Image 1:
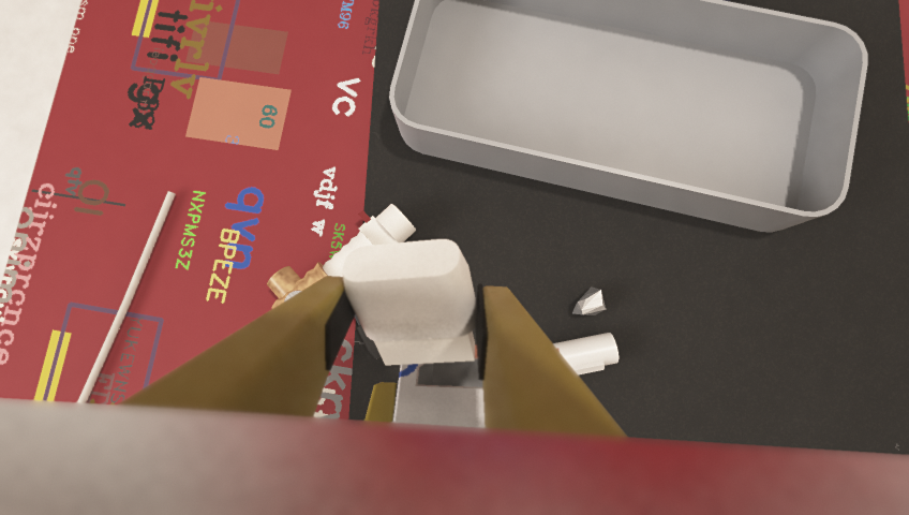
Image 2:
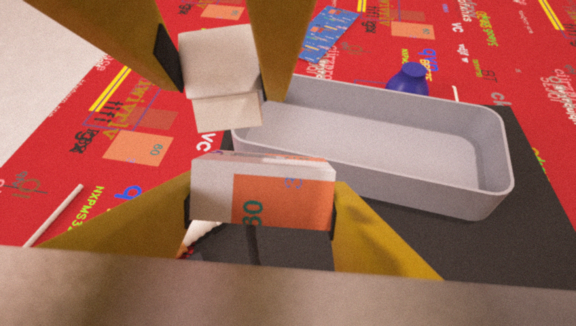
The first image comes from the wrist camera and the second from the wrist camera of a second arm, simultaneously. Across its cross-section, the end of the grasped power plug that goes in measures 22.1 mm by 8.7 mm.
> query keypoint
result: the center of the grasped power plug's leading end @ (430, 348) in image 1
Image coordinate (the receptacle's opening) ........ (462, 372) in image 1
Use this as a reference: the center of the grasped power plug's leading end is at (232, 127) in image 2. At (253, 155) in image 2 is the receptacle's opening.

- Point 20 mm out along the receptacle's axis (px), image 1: (465, 317)
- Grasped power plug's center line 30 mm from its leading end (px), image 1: (403, 267)
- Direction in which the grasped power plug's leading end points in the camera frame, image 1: [0.17, 0.68, 0.71]
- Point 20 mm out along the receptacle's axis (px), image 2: (257, 98)
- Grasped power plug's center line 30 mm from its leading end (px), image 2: (217, 37)
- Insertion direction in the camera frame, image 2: [-0.08, 0.99, 0.13]
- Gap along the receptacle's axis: 9 mm
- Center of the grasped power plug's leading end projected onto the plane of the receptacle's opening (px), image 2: (230, 153)
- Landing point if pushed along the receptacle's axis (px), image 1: (430, 373)
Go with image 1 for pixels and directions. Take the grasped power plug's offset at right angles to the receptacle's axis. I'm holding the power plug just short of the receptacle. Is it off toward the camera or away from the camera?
It's off toward the camera.
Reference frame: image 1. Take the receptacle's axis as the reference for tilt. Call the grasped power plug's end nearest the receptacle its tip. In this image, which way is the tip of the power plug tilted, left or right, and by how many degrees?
Right, 11 degrees
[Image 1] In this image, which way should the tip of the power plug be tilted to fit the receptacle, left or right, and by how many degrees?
Left, 11 degrees
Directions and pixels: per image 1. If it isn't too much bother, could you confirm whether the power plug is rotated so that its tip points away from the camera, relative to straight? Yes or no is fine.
Yes
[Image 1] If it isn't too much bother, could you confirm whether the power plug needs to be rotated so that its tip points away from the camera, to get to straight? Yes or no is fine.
No
